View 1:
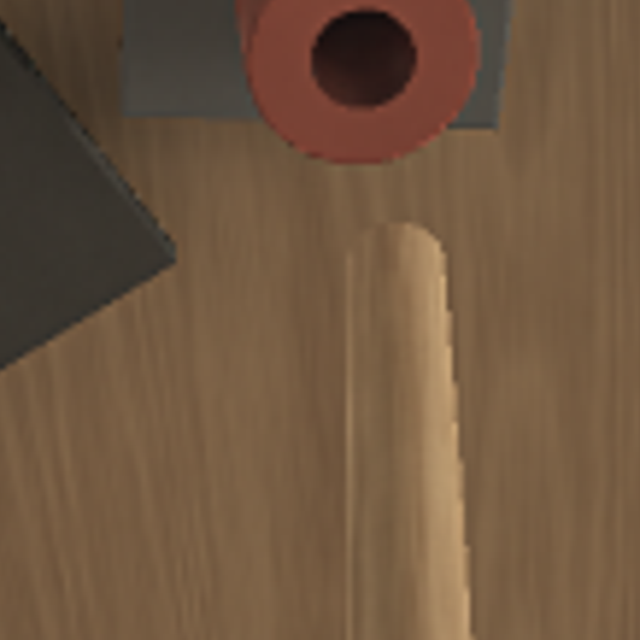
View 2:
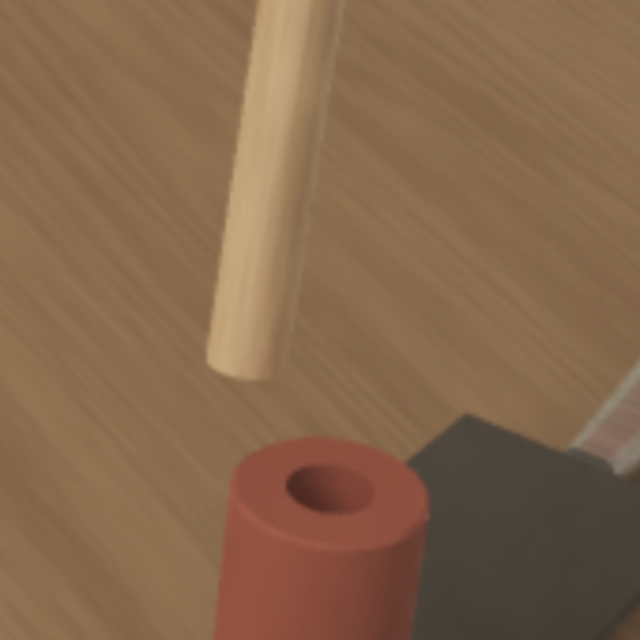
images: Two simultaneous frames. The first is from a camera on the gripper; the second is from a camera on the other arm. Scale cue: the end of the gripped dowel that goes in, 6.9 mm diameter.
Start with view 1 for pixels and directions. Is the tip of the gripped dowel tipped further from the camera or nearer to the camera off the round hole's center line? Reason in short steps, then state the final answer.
If it were straight, the gripped dowel would be seen about 29° from end-on
It's seen about 34° from end-on
Its back end leans 34 - 29 = 5° further from the camera, so its tip points nearer to the camera
Final answer: Nearer

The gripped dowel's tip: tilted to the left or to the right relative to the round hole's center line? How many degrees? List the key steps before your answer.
Tip at [395, 263]
30 mm back along its center line: [405, 553]
If it were straight, that would be at [459, 509]
The difference has a component of 64.2 px to the left
At about 17.43 px/mm, that's 64.2 / 17.43 = 3.7 mm
Its back end leans asin(3.7 / 30) = 7° that way, so its tip points to the right
Final answer: Right, 7 degrees

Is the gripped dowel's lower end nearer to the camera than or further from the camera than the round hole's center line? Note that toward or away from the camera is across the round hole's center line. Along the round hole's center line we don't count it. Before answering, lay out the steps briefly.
View 1: tip at [395, 263], round hole at [363, 59]
View 2: tip at [246, 363], round hole at [330, 489]
Let g be the gap along the axis, d the offset away from view 1's camera, and s the offset to the right in view 1
s ≈ -1.9 mm
In view 1 it looks 14.5 mm out along the axis: 0.38 g + 0.92 d + 0.02 s = 14.5
In view 2 it looks 9.7 mm out along the axis: 0.84 g + 0.39 d - 0.39 s = 9.7
Solving: g = 4.1 mm, d = 14.1 mm
Final answer: Further
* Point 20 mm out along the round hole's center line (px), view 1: [401, 181]
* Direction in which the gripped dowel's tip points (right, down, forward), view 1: [0.10, -0.52, 0.85]
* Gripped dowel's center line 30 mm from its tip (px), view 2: [297, 29]
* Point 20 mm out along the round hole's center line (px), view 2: [358, 280]
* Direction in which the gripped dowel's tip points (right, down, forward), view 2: [-0.15, 0.93, 0.34]
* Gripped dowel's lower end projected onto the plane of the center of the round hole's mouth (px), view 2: [241, 406]
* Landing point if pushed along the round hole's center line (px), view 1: [387, 235]

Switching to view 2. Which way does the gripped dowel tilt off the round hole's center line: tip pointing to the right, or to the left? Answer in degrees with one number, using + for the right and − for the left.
-2

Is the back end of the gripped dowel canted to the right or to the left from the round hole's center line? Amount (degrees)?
Right, 2 degrees
